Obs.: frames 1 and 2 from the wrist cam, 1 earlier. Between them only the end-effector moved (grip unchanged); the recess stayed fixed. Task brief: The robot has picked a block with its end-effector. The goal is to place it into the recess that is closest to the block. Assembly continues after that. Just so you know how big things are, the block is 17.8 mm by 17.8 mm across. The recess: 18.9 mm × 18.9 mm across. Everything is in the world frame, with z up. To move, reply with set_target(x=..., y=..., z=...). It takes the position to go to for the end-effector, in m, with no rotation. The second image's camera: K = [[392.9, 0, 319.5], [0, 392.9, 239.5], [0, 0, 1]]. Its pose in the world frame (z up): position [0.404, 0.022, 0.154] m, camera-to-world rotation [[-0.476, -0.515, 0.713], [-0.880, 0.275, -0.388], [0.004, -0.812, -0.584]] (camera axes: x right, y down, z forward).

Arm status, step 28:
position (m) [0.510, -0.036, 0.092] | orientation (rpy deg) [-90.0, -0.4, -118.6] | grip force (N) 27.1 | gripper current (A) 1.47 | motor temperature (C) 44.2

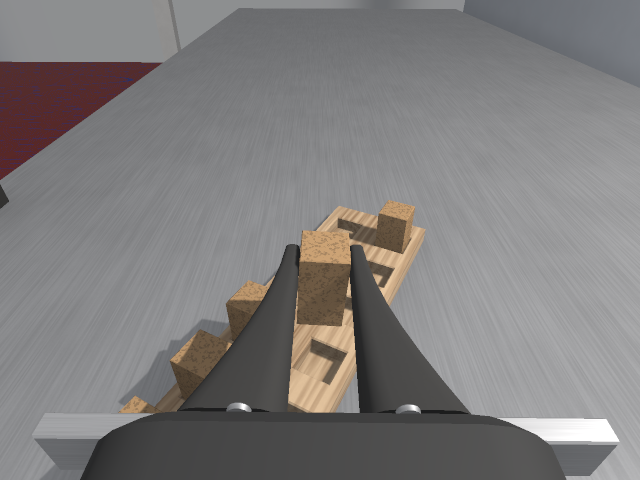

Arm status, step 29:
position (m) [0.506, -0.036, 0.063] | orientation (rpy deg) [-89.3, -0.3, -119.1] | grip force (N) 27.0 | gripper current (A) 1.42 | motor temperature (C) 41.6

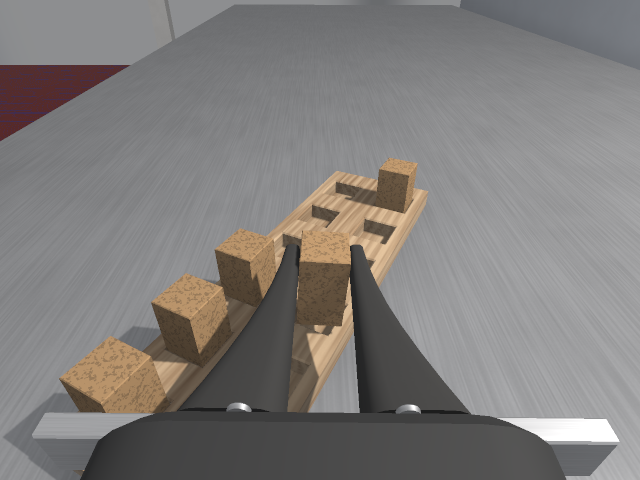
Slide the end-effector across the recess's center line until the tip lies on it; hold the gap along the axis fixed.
set_target(x=0.510, y=-0.037, z=0.063)
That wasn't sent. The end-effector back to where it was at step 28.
set_target(x=0.510, y=-0.036, z=0.092)
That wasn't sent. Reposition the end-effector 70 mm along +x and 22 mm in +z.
set_target(x=0.576, y=-0.036, z=0.085)
